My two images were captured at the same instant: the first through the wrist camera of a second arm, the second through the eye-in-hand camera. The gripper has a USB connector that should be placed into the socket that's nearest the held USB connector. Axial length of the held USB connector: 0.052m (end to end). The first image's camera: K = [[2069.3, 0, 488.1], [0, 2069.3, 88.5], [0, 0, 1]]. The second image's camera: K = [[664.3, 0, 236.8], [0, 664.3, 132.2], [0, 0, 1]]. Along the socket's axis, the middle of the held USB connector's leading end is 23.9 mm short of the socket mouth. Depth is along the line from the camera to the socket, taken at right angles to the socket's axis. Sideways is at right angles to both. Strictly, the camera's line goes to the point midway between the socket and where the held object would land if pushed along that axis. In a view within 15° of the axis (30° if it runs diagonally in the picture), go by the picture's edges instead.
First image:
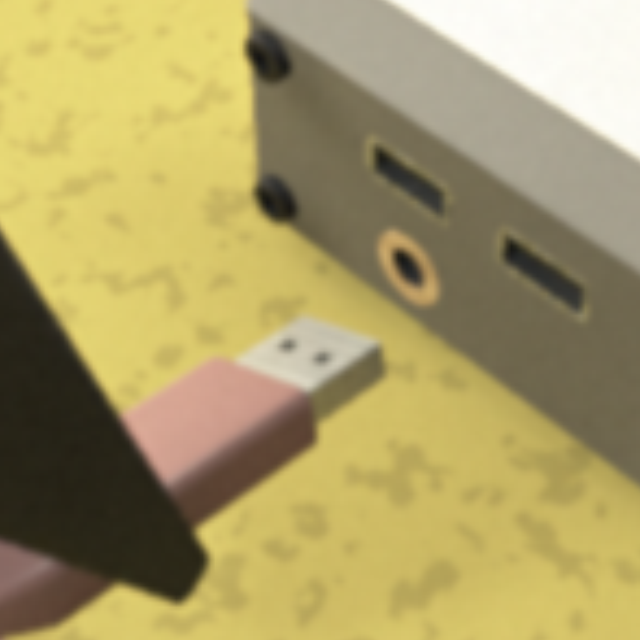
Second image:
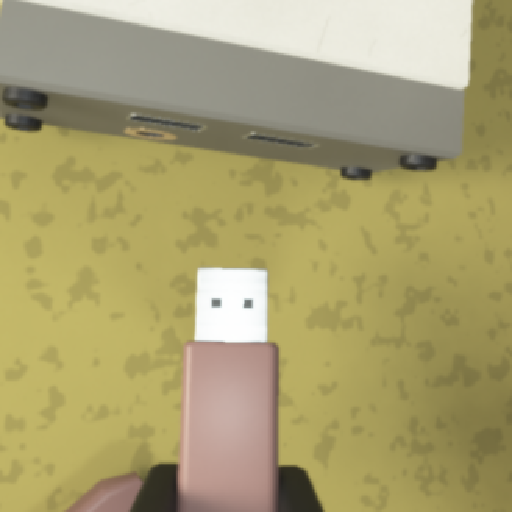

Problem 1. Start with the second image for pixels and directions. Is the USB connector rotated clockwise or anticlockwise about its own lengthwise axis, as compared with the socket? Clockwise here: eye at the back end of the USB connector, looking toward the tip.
anticlockwise
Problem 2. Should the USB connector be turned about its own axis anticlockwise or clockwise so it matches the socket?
clockwise
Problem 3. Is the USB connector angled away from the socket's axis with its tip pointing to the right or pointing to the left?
left
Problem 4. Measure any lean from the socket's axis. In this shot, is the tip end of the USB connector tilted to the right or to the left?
It's tilted to the left.
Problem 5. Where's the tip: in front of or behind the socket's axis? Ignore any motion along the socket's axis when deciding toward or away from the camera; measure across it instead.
in front
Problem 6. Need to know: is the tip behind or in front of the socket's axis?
in front
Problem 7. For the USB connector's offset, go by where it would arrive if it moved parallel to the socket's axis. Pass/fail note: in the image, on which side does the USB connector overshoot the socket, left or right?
Left
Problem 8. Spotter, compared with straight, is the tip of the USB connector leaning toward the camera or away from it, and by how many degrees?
Away from the camera, 5°
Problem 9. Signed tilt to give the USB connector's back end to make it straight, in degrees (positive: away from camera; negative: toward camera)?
+5°
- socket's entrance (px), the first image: (542, 273)
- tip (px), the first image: (345, 345)
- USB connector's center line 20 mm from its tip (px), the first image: (209, 436)
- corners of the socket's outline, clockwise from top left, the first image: (502, 229), (586, 286), (583, 318), (501, 261)
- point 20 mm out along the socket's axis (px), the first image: (417, 367)
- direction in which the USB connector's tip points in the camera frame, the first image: [0.65, -0.38, 0.66]
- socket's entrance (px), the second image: (280, 141)
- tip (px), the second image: (233, 269)
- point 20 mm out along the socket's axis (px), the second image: (270, 250)
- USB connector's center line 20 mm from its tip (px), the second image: (230, 392)
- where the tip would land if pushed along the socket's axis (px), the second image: (246, 134)
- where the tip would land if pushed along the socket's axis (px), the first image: (498, 235)
